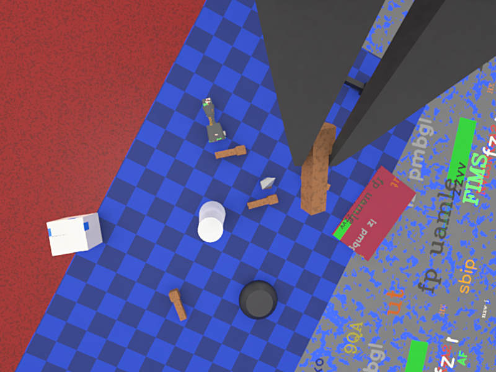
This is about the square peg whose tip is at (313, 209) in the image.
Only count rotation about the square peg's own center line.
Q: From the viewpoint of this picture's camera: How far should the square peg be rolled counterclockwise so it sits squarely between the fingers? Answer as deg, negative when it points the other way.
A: -26
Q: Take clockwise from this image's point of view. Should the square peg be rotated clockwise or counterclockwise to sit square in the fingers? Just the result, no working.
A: Clockwise
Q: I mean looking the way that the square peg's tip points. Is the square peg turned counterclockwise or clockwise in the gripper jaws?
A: Counterclockwise
